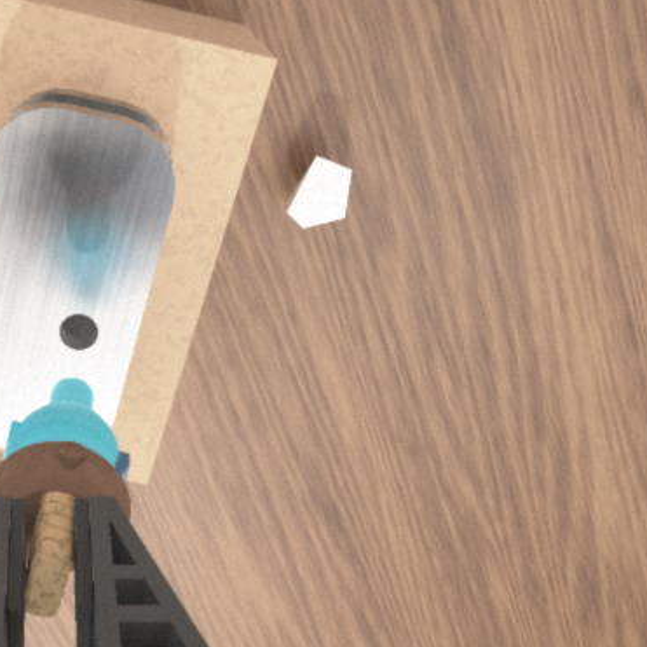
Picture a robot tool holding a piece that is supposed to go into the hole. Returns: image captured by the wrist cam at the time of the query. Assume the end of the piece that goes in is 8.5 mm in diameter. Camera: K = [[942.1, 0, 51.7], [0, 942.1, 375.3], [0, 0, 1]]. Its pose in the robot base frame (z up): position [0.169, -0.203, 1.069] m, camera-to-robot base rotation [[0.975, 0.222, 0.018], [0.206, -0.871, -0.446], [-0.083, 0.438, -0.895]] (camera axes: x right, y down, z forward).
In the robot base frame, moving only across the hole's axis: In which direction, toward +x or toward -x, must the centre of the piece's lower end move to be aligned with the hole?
-x
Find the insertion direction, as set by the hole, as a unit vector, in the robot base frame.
[0.00, 0.00, -1.00]
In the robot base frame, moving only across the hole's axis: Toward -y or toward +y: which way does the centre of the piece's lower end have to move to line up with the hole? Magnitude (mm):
+y, 1.4 mm
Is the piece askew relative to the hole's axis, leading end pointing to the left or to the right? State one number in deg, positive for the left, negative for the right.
0
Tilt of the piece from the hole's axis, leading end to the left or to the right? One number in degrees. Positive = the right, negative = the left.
0
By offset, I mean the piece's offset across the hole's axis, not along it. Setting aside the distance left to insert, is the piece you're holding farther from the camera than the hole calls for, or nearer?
Farther
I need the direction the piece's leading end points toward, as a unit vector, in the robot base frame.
[0.00, 0.00, -1.00]
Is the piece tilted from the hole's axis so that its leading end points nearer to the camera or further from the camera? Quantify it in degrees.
0°
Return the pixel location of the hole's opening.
[78, 332]
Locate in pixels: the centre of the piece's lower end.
[72, 395]
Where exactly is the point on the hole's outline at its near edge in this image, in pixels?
[81, 314]
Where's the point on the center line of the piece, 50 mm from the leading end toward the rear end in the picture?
[50, 551]
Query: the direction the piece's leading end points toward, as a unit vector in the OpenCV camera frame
[0.08, -0.44, 0.90]
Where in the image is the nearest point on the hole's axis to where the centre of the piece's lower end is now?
[70, 388]
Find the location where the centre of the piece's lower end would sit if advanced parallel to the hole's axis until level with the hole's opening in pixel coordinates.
[80, 338]
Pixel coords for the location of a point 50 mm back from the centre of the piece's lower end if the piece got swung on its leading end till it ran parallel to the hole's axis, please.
[50, 551]
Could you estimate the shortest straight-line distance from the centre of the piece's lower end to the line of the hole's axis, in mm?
1.6 mm
